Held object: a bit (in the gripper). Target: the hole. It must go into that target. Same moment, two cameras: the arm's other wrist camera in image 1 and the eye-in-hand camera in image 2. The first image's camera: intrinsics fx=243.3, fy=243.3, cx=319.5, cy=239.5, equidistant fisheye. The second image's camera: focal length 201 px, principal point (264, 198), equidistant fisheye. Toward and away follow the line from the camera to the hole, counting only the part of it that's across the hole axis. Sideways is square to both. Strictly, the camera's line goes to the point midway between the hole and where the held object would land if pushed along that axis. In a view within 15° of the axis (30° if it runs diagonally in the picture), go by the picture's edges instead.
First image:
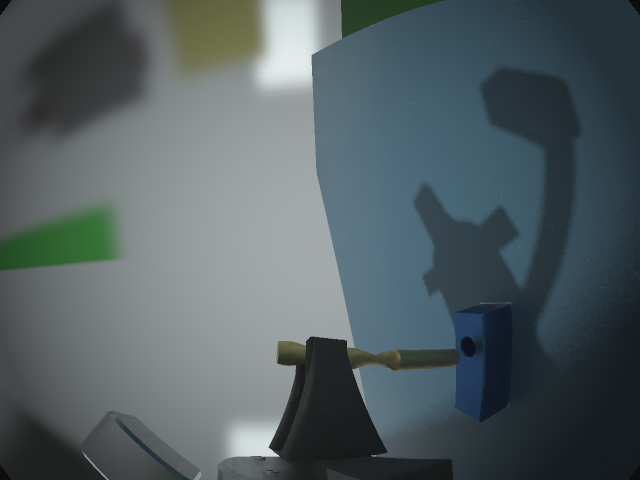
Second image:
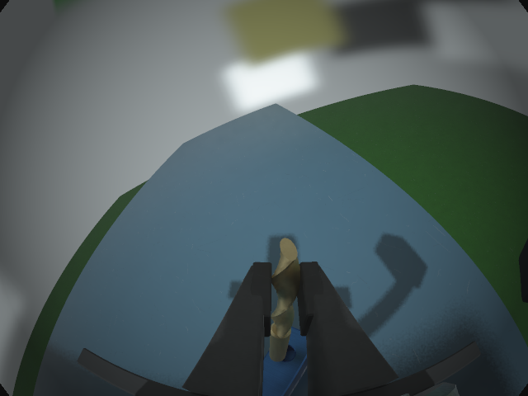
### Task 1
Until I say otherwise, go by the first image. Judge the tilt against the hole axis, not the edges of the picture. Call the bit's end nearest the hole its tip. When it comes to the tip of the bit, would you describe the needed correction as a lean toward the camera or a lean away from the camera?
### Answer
Toward

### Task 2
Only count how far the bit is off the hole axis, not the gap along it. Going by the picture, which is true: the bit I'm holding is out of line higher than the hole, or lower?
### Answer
lower

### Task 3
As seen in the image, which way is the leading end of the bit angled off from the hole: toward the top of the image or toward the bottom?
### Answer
bottom

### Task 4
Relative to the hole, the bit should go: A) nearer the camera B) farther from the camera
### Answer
A

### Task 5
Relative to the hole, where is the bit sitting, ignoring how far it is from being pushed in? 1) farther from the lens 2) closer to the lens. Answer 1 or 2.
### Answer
1
